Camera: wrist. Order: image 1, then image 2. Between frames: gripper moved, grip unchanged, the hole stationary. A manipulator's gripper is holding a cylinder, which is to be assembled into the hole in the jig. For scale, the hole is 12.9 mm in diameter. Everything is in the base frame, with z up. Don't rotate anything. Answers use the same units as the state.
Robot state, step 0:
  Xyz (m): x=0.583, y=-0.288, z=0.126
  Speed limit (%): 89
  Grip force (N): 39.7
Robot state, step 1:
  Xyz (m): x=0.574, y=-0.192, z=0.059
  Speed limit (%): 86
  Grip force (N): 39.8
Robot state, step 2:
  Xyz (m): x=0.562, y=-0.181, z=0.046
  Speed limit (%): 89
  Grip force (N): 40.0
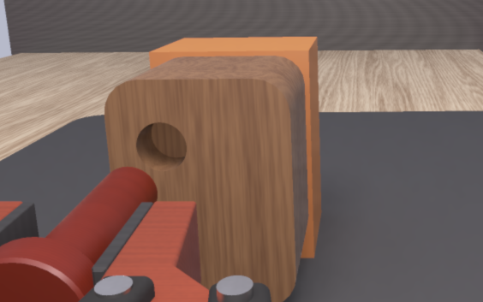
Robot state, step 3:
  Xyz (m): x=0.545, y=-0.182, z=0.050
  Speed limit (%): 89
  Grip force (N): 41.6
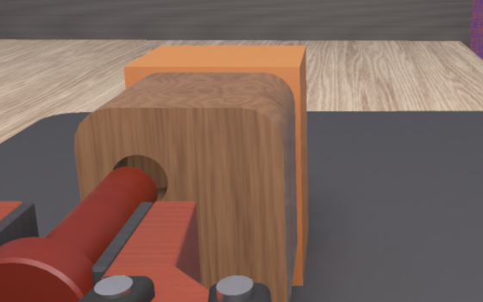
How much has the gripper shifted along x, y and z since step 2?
x=-0.017, y=-0.001, z=0.004

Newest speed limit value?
89%

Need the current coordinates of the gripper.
x=0.545, y=-0.182, z=0.050
